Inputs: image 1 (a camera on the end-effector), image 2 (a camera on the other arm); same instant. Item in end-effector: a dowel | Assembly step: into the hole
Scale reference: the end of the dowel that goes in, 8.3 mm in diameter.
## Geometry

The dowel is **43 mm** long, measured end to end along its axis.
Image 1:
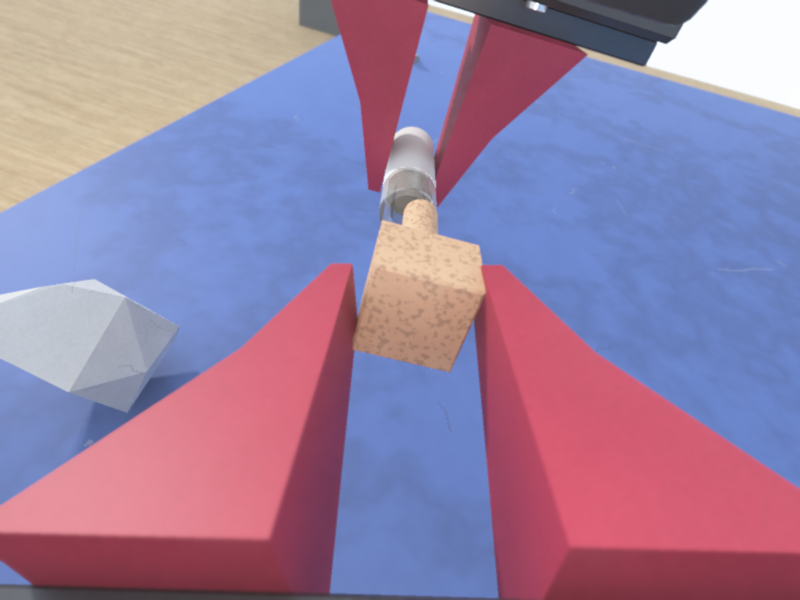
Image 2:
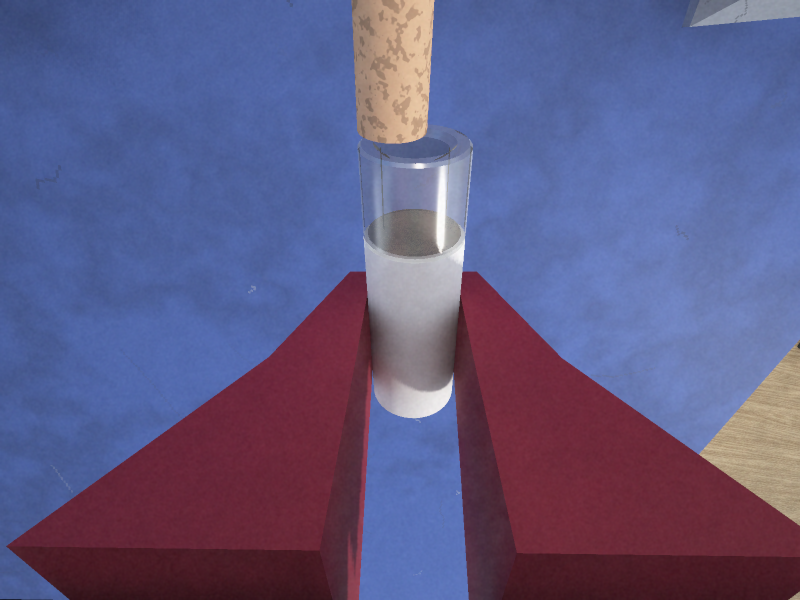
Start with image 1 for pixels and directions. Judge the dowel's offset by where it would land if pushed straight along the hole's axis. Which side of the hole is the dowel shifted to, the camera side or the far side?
The camera side, 1.2 mm.
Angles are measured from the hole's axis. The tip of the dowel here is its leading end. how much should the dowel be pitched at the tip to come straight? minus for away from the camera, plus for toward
+3°
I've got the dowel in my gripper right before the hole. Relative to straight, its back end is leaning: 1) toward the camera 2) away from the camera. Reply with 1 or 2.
1
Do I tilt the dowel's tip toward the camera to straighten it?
Yes.
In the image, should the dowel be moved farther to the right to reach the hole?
No
